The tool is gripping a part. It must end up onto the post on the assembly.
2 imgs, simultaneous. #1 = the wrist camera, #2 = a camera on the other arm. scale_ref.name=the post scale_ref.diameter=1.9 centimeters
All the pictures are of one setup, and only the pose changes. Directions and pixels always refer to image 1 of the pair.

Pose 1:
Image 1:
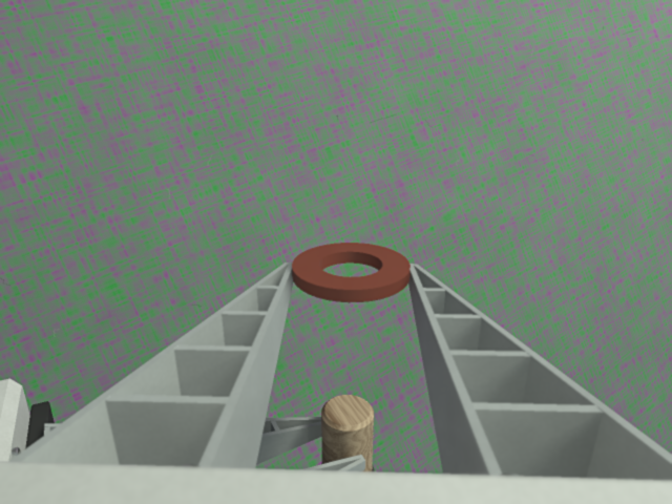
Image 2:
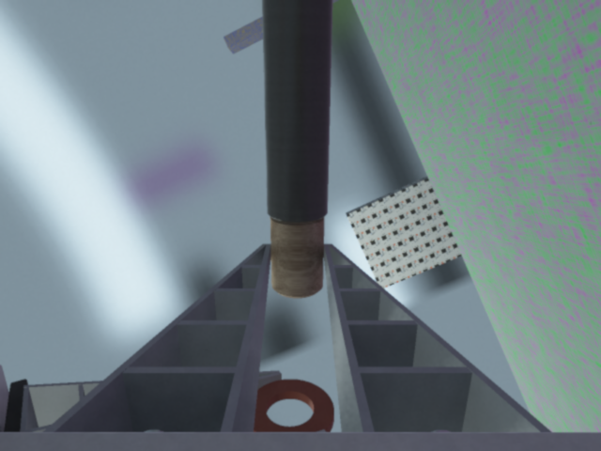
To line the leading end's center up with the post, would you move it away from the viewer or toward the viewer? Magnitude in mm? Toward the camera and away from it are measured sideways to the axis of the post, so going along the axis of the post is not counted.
away, 3.1 mm
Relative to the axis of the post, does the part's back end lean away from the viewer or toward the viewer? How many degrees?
0.0°
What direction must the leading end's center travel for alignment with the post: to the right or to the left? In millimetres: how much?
left, 0.6 mm
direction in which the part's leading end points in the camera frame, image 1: [0.01, 0.93, 0.37]
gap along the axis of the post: 54.4 mm

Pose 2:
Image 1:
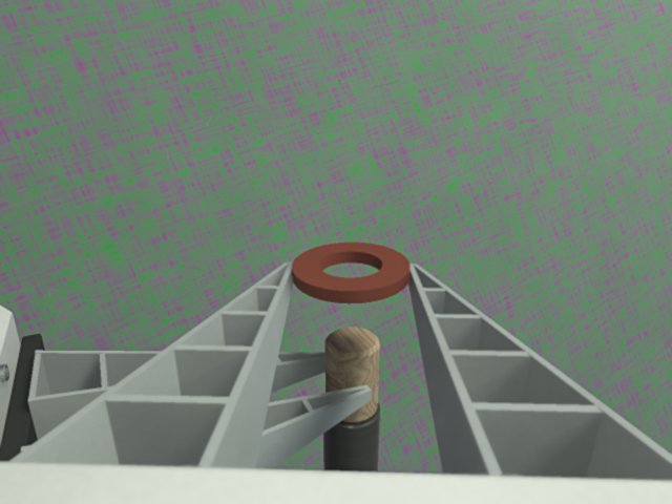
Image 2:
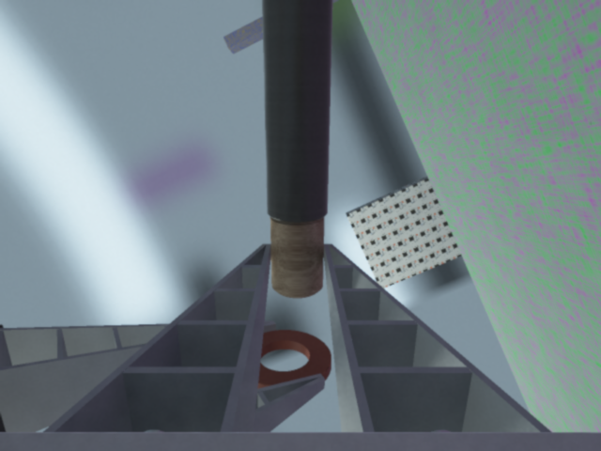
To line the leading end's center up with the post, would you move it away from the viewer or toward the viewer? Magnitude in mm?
away, 6.2 mm
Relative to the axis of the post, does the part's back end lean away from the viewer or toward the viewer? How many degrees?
toward, 0.8°
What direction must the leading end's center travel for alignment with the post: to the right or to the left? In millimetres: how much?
right, 0.8 mm
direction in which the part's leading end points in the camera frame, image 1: [0.02, 0.92, 0.39]
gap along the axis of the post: 26.8 mm

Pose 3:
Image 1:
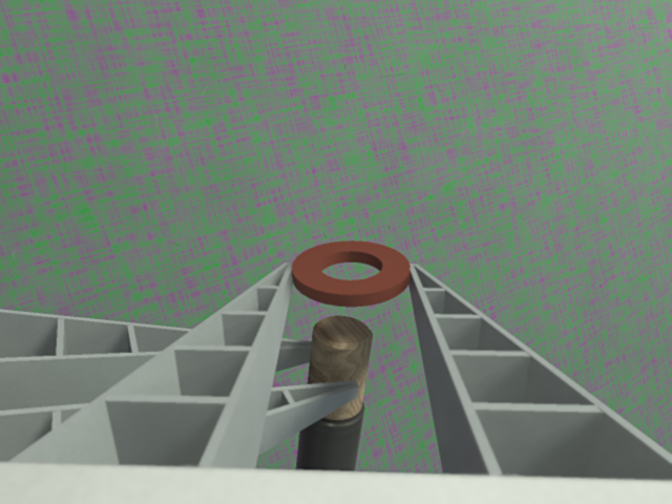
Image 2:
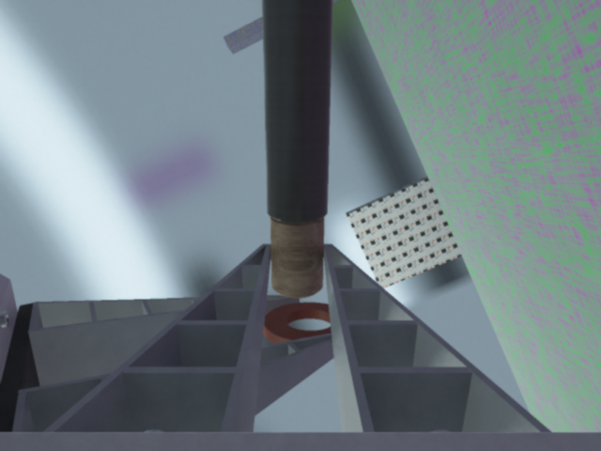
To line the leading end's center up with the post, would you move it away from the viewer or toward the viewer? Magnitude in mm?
toward, 5.9 mm
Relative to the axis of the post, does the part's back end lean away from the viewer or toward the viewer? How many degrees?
toward, 3.9°
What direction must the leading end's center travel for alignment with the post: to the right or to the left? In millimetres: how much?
left, 0.2 mm
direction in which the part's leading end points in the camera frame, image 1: [0.02, 0.90, 0.43]
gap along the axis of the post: 15.5 mm

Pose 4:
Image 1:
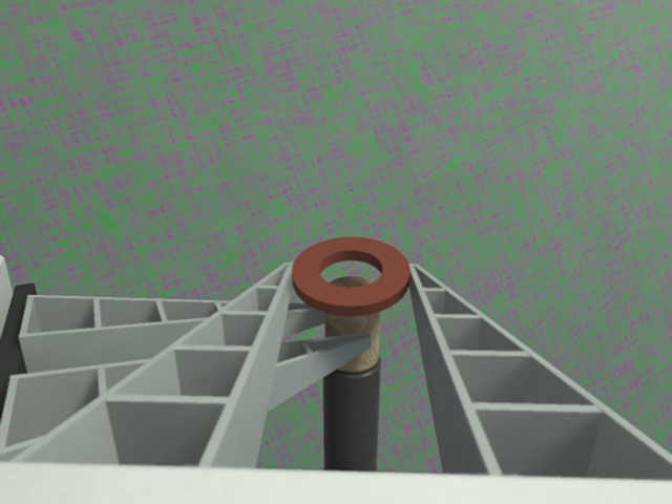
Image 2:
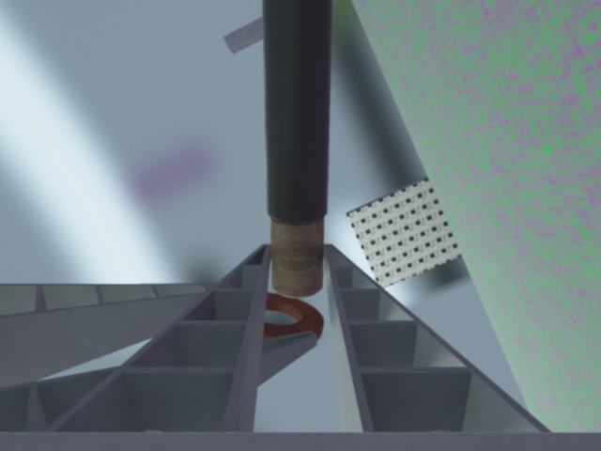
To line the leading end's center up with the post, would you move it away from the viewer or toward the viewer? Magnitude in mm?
away, 9.5 mm
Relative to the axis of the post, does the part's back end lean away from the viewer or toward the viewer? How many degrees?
toward, 11.6°
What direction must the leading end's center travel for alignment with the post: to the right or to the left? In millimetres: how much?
right, 0.6 mm
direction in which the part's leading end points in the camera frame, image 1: [0.03, 0.83, 0.55]
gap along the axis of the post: 7.3 mm
